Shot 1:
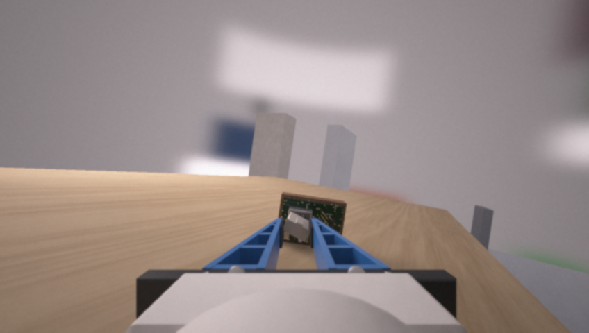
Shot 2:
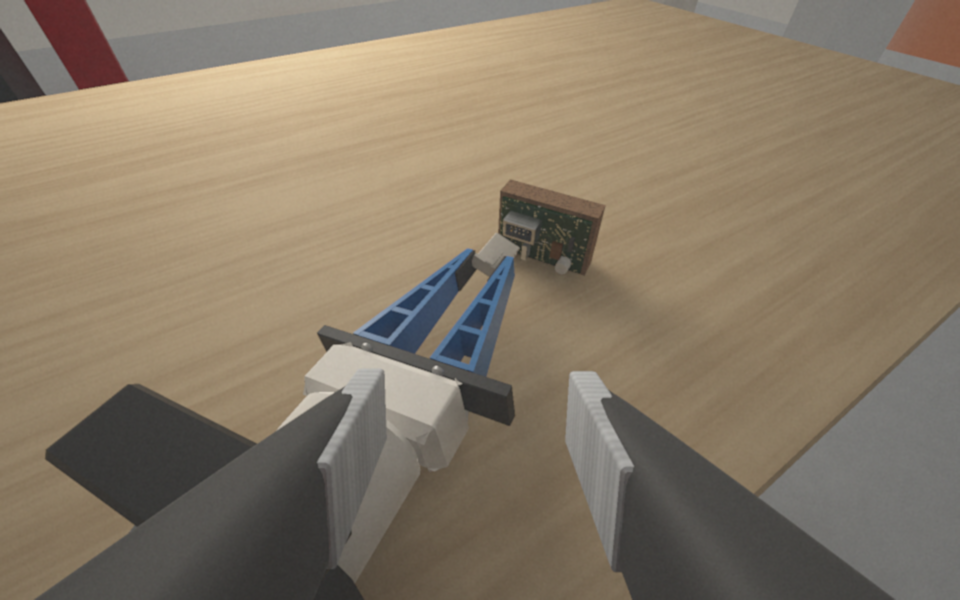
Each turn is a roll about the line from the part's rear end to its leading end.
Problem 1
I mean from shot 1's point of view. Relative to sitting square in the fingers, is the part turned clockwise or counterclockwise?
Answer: clockwise

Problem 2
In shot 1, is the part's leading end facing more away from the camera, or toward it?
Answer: away

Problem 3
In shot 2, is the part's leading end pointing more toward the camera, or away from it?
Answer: away
